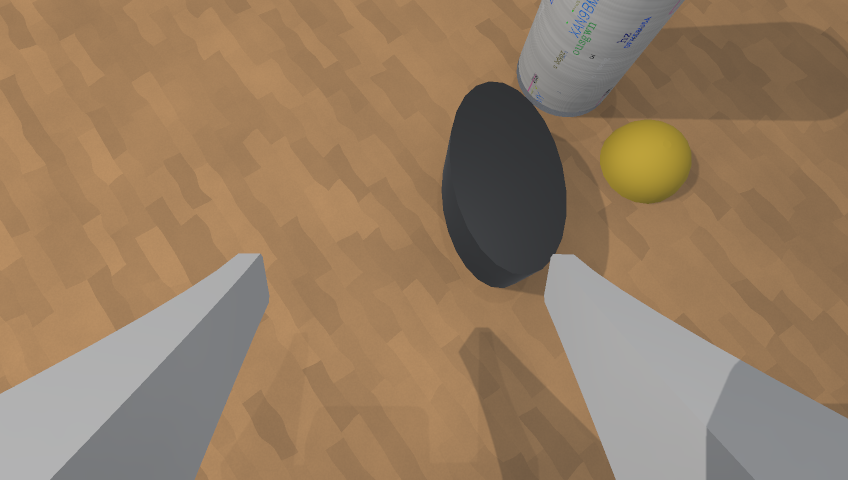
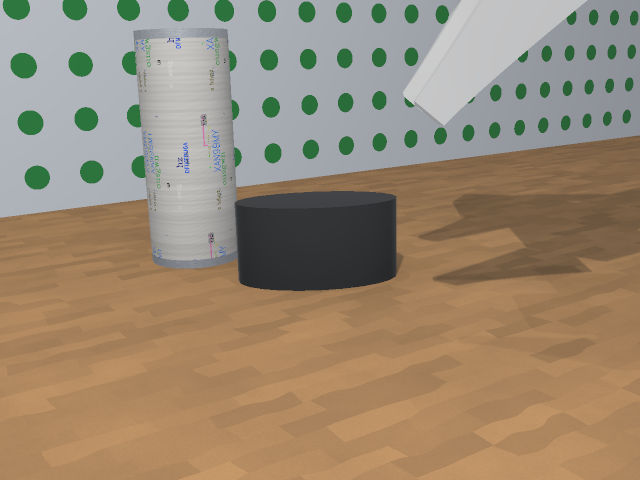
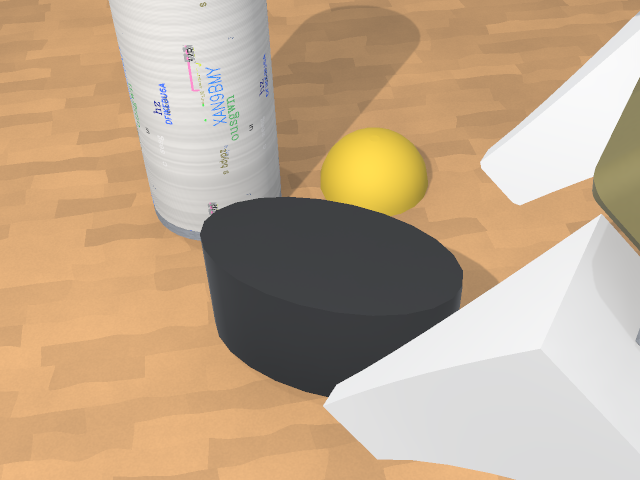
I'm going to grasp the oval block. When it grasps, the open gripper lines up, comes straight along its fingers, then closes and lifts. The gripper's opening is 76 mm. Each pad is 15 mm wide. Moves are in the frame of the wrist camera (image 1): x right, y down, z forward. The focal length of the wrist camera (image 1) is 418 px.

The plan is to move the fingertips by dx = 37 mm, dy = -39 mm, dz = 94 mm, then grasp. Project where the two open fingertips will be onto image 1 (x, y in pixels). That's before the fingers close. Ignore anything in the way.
(414, 181) and (566, 182)

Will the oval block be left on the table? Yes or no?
No

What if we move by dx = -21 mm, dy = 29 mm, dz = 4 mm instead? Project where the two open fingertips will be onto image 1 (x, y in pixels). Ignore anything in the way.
(195, 380) and (469, 378)

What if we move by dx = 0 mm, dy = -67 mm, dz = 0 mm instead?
(266, 26) and (547, 32)
